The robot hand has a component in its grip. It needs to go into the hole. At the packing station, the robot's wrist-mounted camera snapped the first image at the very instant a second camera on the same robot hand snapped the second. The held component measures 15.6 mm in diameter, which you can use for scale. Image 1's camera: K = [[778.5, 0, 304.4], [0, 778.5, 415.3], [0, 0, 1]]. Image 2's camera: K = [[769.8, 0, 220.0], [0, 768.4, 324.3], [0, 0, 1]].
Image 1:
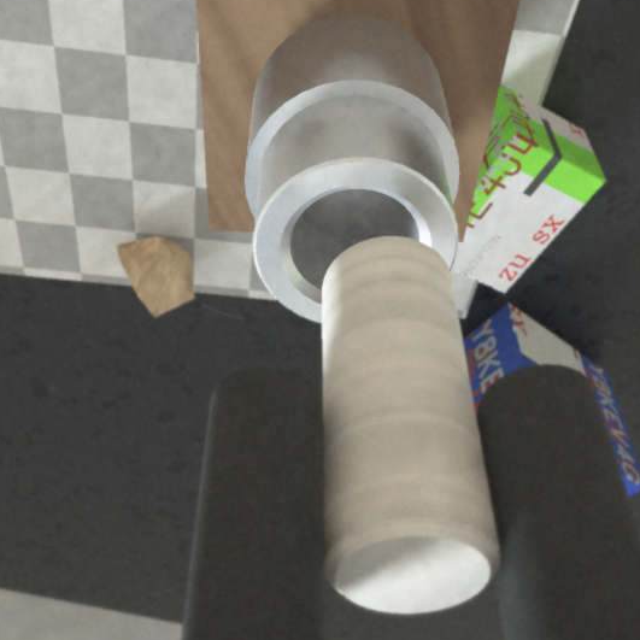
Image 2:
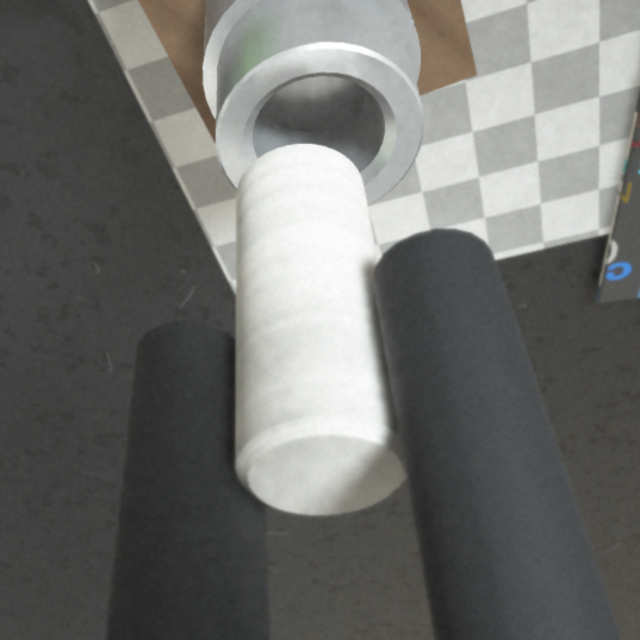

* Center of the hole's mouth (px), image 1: (355, 252)
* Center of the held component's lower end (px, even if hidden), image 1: (386, 283)
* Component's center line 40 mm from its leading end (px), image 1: (411, 573)
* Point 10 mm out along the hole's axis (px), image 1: (357, 302)
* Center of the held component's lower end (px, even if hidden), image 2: (299, 192)
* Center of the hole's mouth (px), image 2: (319, 141)
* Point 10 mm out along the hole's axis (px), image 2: (325, 191)
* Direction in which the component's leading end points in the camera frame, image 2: [0.01, -0.74, 0.67]
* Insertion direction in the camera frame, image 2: [0.01, -0.75, 0.67]
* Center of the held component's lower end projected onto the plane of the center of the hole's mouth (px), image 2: (295, 156)
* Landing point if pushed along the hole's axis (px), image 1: (382, 247)
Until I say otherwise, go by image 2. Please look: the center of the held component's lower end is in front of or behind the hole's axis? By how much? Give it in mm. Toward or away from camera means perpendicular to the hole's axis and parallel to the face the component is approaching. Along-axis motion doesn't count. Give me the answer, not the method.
Behind, 2 mm
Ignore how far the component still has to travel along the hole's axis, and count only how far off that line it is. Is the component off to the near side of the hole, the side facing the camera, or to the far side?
far
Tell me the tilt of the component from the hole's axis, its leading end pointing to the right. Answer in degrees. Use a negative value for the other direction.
0
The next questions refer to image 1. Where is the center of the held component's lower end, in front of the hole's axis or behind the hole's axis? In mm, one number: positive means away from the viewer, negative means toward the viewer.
0
